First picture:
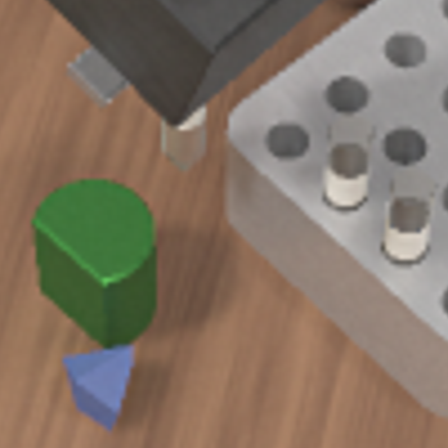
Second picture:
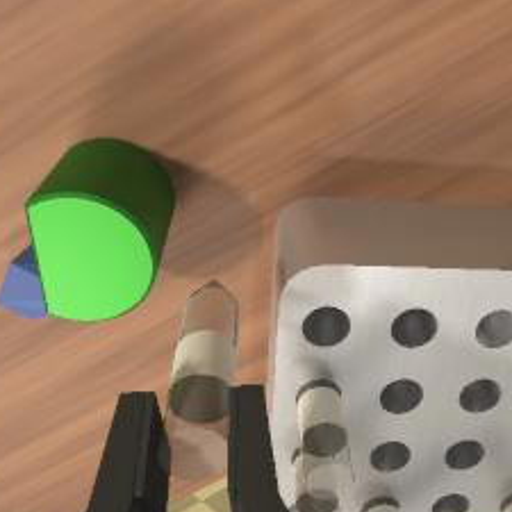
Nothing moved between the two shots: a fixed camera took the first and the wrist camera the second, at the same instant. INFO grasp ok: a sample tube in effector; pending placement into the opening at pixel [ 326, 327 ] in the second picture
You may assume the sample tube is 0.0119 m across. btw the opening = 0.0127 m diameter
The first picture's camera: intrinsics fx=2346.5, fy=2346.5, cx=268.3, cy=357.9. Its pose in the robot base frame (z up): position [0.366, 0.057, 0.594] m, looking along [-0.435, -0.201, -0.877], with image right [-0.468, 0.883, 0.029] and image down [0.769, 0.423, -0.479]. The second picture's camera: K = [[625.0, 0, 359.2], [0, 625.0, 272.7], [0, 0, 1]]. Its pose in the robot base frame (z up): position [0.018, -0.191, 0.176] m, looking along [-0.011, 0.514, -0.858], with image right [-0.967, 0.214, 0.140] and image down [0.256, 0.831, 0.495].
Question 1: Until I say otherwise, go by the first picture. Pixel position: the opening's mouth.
[287, 140]
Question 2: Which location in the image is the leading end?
[183, 167]
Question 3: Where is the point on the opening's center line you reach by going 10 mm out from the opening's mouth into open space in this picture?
[288, 120]
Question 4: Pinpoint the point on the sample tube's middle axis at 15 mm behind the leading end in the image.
[183, 136]
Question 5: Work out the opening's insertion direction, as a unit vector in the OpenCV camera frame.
[-0.03, 0.48, 0.88]
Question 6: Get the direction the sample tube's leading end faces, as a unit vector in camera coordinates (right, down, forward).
[-0.03, 0.48, 0.88]
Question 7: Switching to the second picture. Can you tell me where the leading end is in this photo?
[214, 285]
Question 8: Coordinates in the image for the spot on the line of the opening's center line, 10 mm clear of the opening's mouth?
[330, 350]
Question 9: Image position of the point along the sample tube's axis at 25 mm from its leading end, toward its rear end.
[207, 347]
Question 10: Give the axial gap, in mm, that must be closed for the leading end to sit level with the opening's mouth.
1.2 mm
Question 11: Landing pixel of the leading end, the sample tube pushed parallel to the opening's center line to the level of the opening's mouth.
[214, 282]
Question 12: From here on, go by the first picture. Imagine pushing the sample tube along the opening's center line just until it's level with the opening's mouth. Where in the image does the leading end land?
[183, 169]
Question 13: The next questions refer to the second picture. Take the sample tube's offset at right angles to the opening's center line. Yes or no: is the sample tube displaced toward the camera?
Yes
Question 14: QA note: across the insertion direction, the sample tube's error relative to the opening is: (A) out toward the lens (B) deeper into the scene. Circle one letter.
A
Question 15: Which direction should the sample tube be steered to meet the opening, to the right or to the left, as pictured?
It should be steered to the right.
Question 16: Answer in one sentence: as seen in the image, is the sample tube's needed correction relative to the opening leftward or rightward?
Its needed correction is rightward.
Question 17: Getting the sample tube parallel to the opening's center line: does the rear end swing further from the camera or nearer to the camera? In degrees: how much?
0 degrees
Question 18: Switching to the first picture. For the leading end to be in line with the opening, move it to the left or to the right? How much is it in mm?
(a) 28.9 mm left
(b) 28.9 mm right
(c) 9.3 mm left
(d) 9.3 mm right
b
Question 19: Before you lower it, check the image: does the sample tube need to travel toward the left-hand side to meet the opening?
No
